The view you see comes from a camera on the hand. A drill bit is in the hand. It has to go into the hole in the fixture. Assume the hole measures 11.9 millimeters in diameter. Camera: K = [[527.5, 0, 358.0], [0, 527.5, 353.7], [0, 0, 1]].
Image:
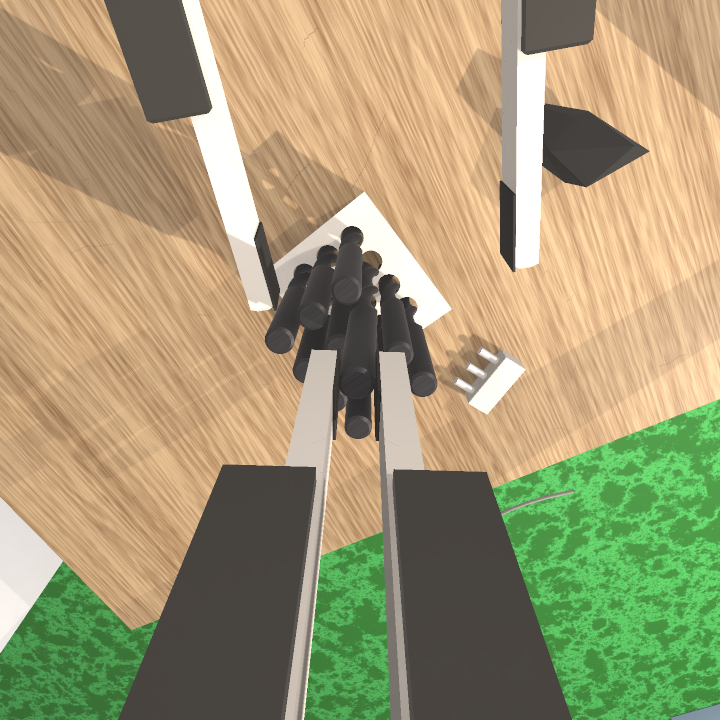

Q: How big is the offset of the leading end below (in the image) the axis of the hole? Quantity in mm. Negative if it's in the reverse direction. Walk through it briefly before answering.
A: Leading end at (368, 268), hole at (370, 262)
Gap along the axis ≈ 11.1 mm
Pushed straight in, it lands at (368, 263)
Its miss has a component of 1.2 px toward the bottom of the picture
Scale that way ≈ 1.91 px/mm
Offset = 1.2 / 1.91 = 0.6 mm
So: +0.6

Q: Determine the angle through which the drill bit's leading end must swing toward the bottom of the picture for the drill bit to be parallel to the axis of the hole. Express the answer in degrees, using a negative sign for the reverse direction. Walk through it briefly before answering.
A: Leading end at (368, 268)
50 mm back along its center line: (364, 302)
If it were straight, that would be at (369, 300)
The difference has a component of 2.5 px toward the bottom of the picture
At about 2.32 px/mm, that's 2.5 / 2.32 = 1.1 mm
Its back end leans asin(1.1 / 50) = 1° that way, so its leading end points toward the top of the picture
So: +1

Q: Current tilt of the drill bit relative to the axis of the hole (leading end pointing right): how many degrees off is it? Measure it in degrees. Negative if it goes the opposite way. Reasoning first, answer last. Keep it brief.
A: Leading end at (368, 268)
50 mm back along its center line: (364, 302)
If it were straight, that would be at (369, 300)
The difference has a component of 4.3 px left
At about 2.44 px/mm, that's 4.3 / 2.44 = 1.8 mm
Its back end leans asin(1.8 / 50) = 2° that way, so its leading end points right
So: +2

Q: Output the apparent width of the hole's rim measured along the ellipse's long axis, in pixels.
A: 23 px

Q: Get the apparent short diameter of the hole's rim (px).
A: 23 px

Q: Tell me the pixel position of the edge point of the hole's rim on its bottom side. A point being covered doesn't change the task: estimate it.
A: (370, 273)

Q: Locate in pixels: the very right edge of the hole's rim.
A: (382, 262)

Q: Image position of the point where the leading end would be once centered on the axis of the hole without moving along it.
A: (371, 267)
